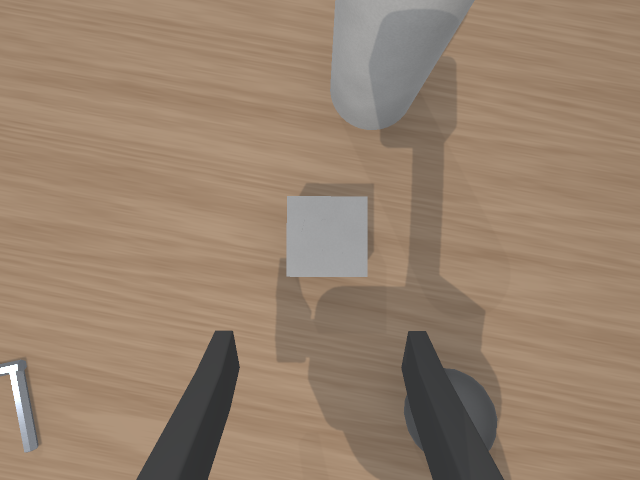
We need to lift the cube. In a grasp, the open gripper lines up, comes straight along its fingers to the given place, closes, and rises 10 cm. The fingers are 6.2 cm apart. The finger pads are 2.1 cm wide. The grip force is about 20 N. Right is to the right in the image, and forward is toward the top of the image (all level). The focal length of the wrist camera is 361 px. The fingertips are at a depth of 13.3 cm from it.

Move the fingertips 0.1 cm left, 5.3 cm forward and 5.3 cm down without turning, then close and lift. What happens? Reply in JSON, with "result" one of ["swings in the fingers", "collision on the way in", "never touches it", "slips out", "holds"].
{"result": "holds"}

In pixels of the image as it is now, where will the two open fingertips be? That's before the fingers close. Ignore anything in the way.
(258, 220) and (377, 220)

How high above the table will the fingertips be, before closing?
1.8 cm
